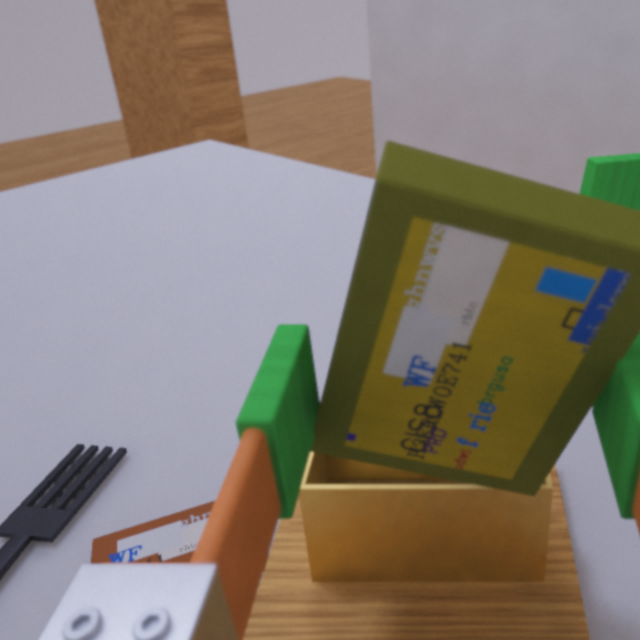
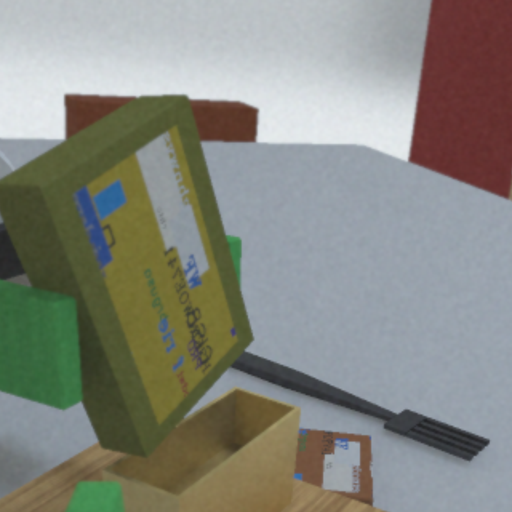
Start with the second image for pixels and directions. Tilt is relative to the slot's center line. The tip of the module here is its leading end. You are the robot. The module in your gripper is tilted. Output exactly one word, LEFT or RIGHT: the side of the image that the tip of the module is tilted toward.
RIGHT
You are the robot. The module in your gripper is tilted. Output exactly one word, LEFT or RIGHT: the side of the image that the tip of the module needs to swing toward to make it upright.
LEFT
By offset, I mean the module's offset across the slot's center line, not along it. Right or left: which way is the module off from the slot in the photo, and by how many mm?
Left, 7.8 mm
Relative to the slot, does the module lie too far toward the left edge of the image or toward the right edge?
It lies too far toward the left edge.
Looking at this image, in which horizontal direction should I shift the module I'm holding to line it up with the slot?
To the right.
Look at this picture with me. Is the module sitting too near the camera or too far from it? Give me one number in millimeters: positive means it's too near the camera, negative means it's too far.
-4.8 mm
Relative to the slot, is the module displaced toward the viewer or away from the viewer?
Away from the viewer
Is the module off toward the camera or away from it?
away
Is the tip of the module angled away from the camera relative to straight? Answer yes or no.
yes
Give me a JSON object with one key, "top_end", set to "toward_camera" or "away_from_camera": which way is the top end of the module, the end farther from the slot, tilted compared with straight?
{"top_end": "toward_camera"}
